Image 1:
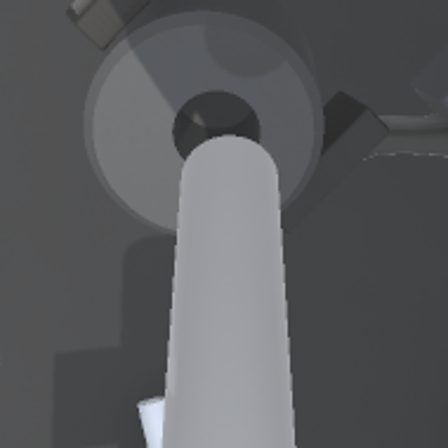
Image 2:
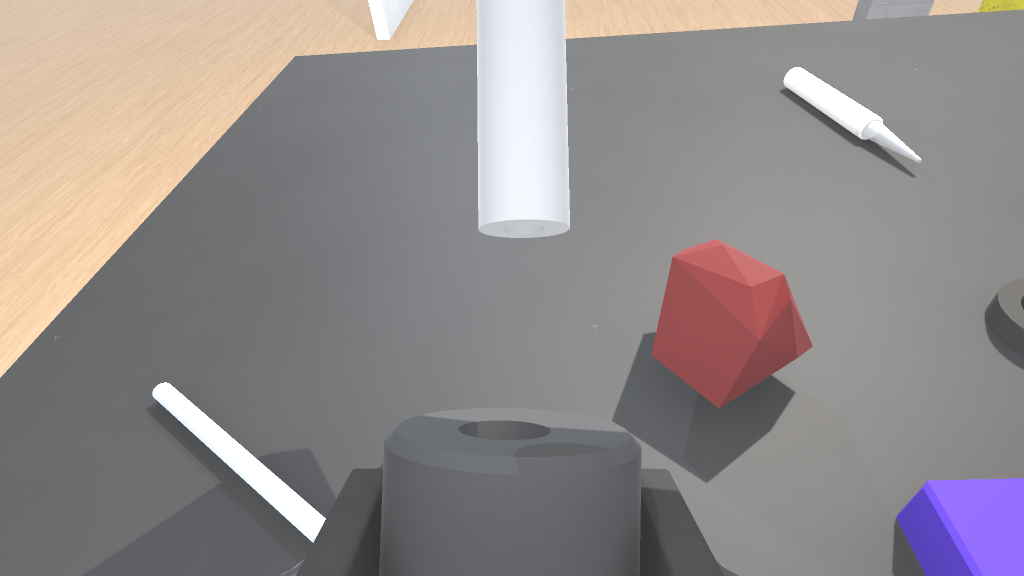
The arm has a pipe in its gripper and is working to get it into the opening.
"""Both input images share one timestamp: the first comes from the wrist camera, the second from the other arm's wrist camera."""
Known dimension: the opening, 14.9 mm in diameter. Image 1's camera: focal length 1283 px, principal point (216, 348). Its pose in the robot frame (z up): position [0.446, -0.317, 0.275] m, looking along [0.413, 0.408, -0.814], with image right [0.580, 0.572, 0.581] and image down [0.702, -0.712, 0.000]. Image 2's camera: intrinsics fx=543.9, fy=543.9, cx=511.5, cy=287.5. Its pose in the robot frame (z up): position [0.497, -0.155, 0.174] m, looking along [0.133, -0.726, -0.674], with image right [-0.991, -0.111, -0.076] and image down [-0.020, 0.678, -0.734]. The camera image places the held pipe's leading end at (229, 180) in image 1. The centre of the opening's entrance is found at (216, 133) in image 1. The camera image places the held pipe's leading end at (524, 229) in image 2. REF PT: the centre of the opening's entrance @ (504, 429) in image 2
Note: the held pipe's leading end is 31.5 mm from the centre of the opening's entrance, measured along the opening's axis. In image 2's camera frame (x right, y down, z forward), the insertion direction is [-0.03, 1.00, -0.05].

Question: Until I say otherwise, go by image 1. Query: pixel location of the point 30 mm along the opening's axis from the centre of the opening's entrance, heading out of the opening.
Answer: (215, 207)
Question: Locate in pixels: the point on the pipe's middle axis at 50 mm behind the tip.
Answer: (228, 379)
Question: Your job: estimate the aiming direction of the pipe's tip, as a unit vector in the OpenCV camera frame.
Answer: [0.01, -0.56, 0.83]
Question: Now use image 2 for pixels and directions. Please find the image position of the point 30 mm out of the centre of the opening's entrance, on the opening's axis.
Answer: (509, 243)
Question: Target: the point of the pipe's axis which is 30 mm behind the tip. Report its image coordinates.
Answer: (521, 43)
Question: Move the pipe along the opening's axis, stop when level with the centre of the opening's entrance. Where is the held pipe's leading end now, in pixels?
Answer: (518, 436)
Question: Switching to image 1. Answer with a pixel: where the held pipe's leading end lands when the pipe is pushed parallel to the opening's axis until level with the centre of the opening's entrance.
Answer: (229, 105)
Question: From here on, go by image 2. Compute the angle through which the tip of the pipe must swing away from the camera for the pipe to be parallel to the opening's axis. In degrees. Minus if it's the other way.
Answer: 2
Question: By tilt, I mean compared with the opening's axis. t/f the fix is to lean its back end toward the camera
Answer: true
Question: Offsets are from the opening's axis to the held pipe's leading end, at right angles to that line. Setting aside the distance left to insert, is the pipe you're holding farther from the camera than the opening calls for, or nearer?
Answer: Nearer
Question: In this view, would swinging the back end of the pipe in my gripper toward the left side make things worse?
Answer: Yes
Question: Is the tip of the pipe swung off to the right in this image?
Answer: Yes.
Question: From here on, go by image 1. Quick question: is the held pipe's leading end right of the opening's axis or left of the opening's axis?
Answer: Right
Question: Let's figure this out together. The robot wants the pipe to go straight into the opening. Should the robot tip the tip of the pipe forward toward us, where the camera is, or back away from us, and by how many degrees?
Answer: Back away from us, 3 degrees.
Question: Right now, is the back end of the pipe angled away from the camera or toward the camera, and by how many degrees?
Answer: Away from the camera, 3 degrees
